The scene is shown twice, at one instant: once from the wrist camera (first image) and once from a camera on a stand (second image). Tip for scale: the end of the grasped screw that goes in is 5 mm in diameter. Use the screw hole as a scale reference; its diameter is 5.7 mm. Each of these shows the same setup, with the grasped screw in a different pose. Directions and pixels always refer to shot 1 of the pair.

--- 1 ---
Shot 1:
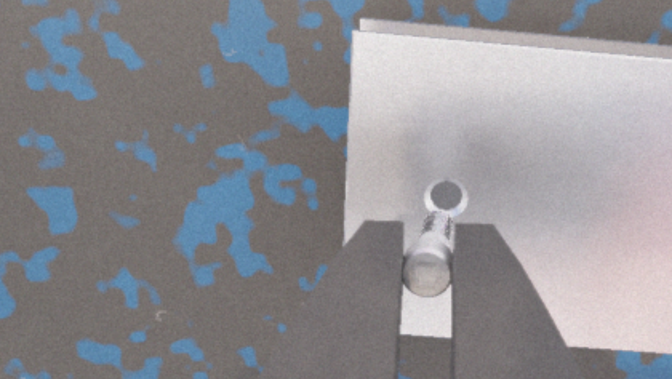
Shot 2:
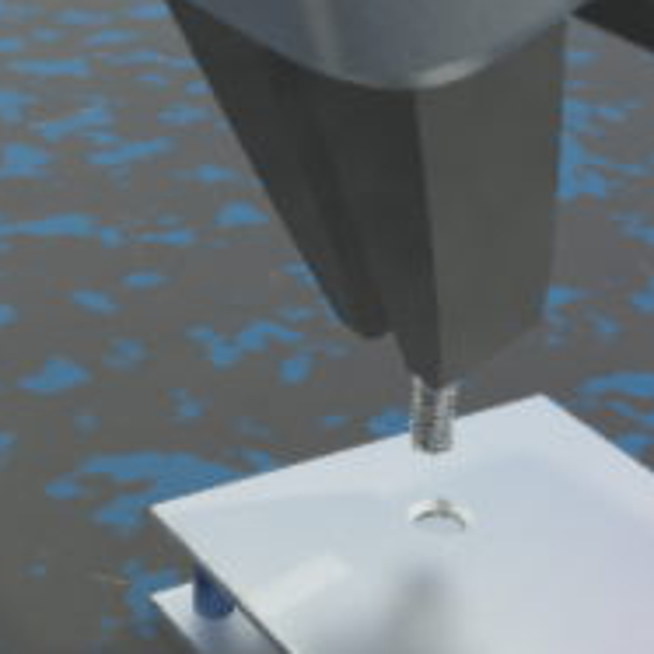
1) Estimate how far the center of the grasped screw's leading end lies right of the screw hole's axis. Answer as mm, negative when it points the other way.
-1
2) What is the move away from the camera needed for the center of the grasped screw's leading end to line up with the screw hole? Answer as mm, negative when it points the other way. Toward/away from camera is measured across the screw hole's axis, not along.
-1
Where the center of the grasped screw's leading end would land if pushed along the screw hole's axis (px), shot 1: (440, 203)
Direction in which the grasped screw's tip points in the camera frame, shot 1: [0.03, -0.31, 0.95]

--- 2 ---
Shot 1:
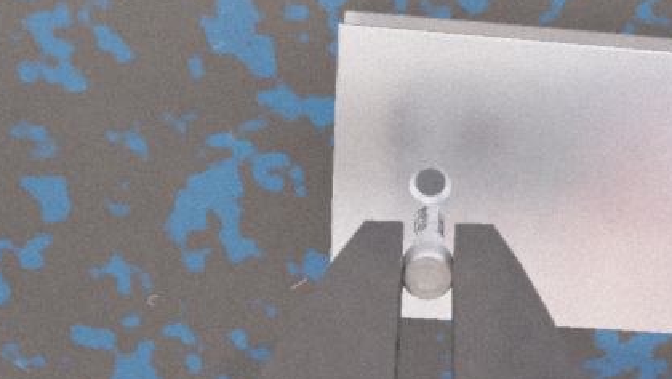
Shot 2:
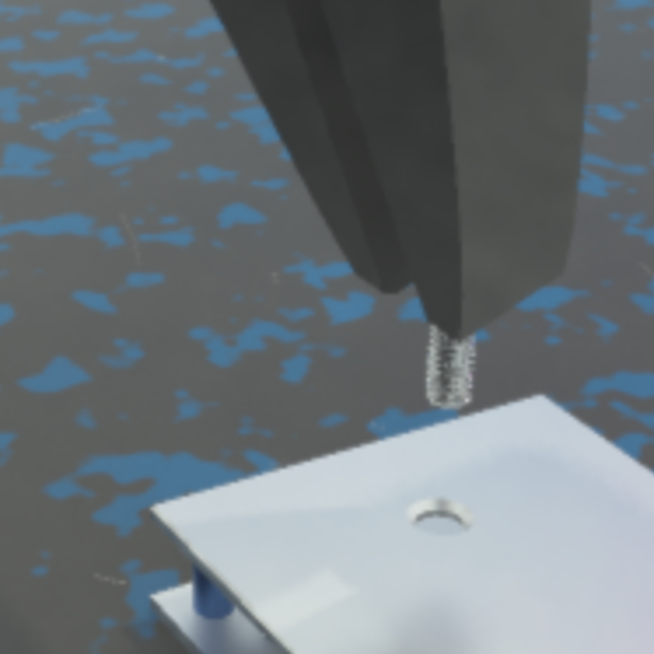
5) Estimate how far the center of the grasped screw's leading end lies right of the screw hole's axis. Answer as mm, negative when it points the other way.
0
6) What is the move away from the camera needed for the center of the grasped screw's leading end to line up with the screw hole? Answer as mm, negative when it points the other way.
0
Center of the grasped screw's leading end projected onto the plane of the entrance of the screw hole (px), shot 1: (430, 184)
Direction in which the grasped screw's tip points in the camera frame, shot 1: [-0.04, -0.38, 0.92]

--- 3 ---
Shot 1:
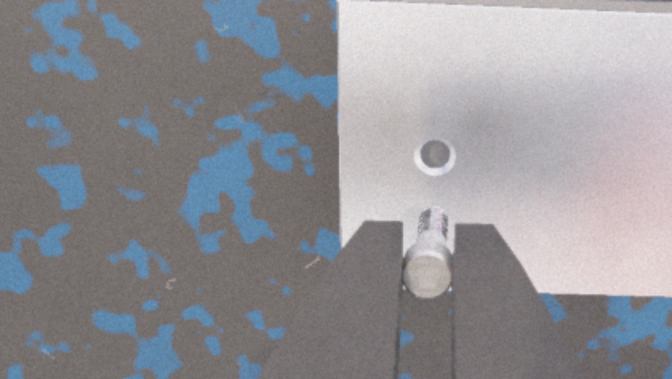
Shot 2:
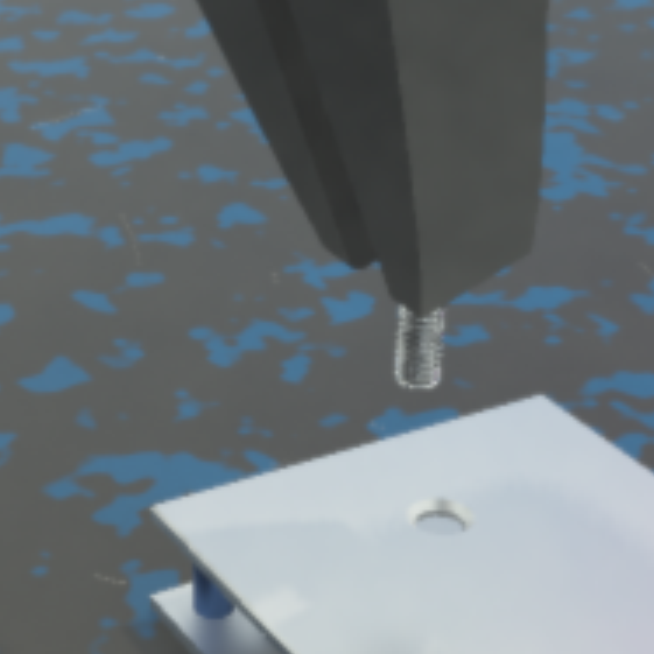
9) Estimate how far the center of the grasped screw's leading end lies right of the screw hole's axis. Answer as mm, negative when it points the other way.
0
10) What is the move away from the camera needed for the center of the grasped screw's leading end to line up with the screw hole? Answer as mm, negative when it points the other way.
-5
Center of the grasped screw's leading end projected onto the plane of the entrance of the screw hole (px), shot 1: (436, 179)
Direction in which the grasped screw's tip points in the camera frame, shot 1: [-0.01, -0.35, 0.94]

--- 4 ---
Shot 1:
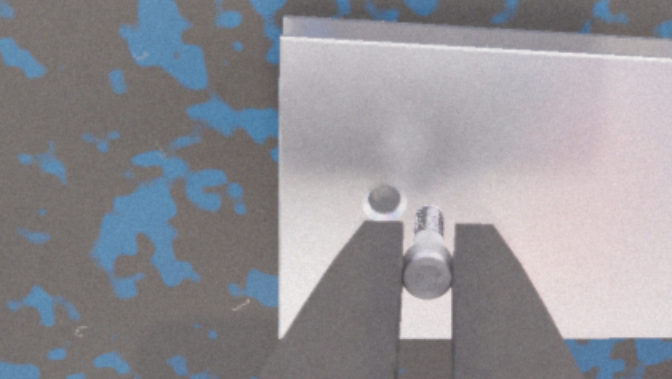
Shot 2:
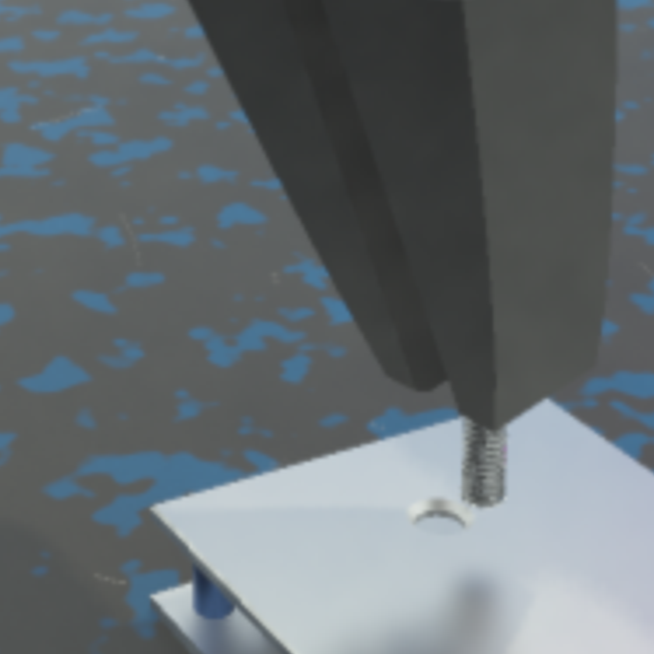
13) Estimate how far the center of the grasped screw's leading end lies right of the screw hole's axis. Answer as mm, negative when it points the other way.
7
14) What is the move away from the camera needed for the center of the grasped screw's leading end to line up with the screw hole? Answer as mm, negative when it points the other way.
-1
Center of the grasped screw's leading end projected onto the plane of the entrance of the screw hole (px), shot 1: (425, 201)
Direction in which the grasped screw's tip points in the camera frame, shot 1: [-0.04, -0.38, 0.92]

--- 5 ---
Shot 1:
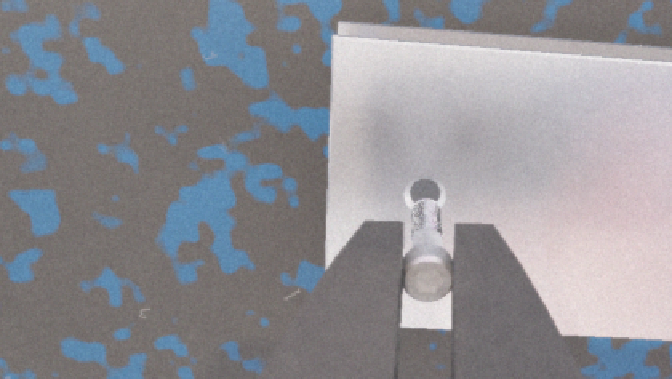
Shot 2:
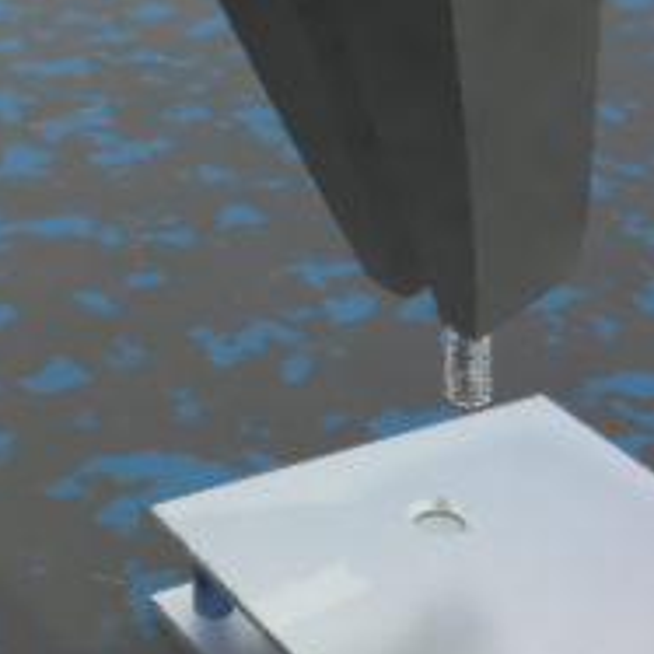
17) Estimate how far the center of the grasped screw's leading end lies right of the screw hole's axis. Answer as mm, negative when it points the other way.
0
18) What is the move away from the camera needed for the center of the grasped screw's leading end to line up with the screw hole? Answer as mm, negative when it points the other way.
3
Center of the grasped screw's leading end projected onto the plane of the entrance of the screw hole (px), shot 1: (425, 180)
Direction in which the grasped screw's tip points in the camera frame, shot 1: [-0.07, -0.45, 0.89]

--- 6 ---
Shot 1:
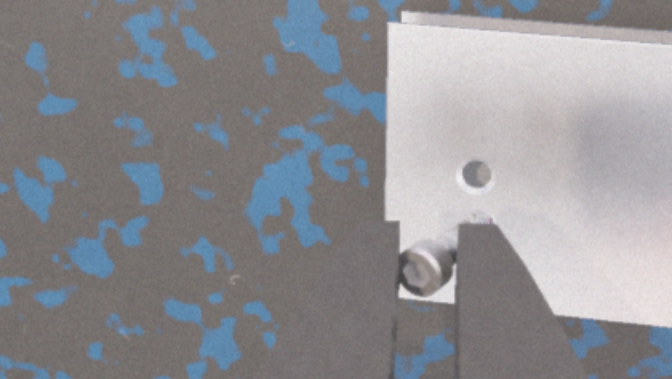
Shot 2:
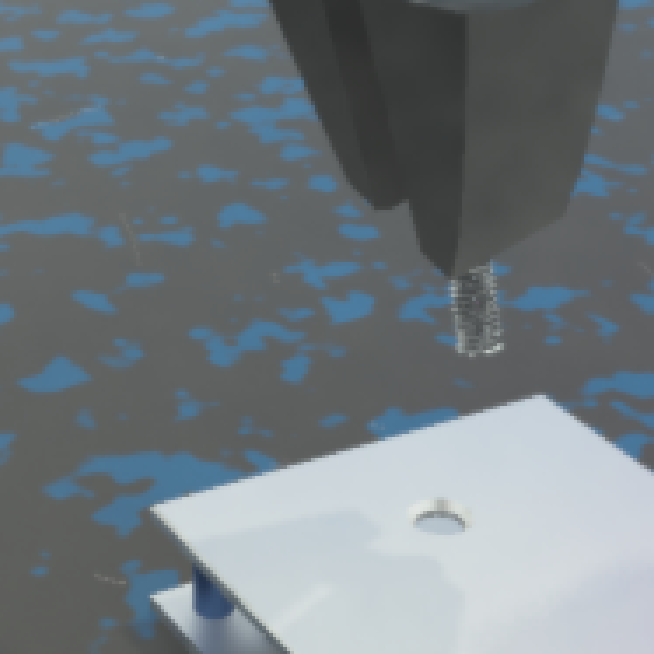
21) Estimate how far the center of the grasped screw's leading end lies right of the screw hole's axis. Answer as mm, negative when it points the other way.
4
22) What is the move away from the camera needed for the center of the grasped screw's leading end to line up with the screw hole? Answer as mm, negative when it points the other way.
2
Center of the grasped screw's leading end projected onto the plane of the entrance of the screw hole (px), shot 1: (499, 176)
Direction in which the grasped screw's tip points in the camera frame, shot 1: [0.43, -0.31, 0.85]
